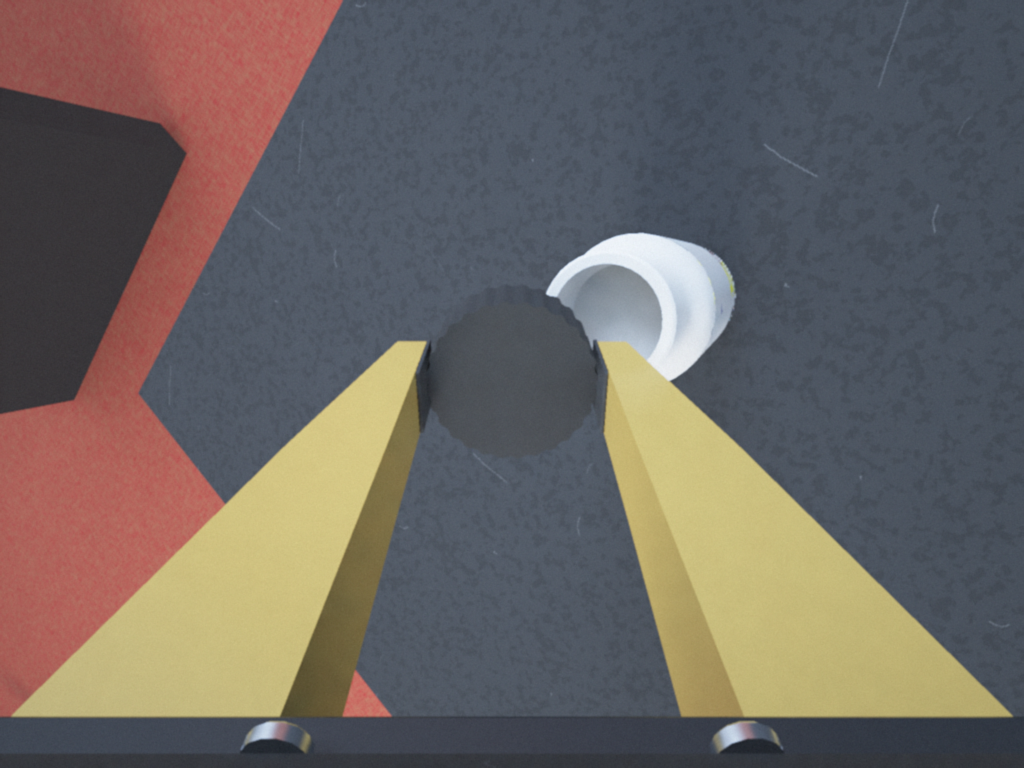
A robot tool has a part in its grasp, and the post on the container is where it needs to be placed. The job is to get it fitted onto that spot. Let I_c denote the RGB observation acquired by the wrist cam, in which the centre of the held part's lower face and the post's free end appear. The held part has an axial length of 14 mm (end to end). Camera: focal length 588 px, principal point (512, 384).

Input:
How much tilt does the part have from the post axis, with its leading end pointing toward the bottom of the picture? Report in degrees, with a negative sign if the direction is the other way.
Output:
-21
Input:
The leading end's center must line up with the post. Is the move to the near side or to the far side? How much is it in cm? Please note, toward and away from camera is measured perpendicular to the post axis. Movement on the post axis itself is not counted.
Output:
Near side, 2.22 cm
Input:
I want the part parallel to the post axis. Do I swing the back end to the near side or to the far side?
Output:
Far side
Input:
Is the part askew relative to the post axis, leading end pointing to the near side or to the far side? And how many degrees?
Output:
Far side, 18°
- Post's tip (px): (605, 321)
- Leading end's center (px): (511, 361)
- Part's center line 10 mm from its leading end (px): (511, 377)
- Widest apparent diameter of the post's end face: 133 px
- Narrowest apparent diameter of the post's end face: 129 px
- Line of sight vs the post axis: 16°
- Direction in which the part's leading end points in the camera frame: [0.00, -0.42, 0.91]
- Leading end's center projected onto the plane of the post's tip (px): (528, 355)
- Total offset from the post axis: 2.23 cm
